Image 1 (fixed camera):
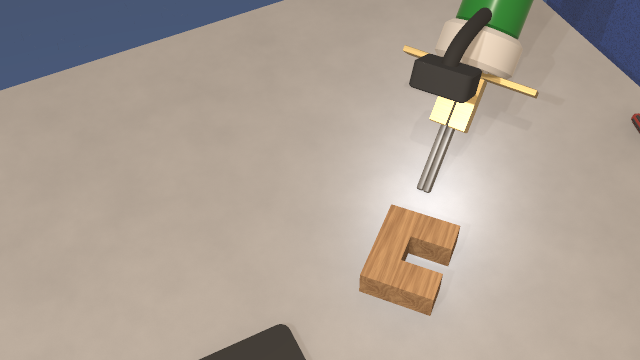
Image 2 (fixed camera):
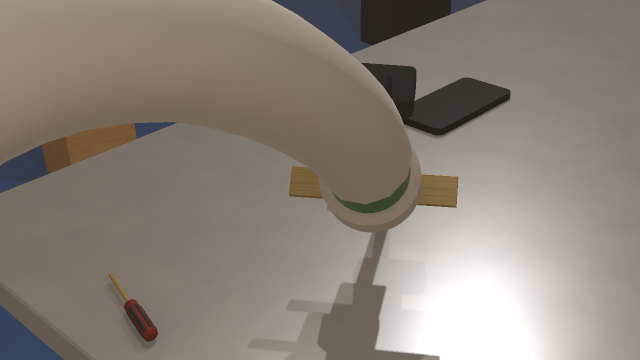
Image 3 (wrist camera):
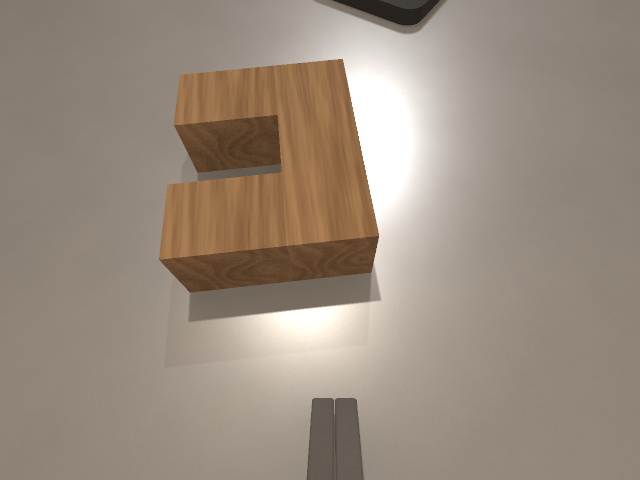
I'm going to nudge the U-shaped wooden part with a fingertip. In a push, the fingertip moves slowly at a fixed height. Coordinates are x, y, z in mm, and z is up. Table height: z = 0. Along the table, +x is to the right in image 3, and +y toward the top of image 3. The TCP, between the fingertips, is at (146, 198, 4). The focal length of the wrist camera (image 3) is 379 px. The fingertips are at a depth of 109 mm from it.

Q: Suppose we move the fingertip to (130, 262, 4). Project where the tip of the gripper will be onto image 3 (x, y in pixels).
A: (289, 221)

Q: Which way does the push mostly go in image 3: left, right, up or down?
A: up

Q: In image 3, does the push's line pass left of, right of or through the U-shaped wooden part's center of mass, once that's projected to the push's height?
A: Through it

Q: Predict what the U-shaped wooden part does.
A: It slides along with almost no turn.

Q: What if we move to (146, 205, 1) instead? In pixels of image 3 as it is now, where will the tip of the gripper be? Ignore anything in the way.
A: (334, 386)
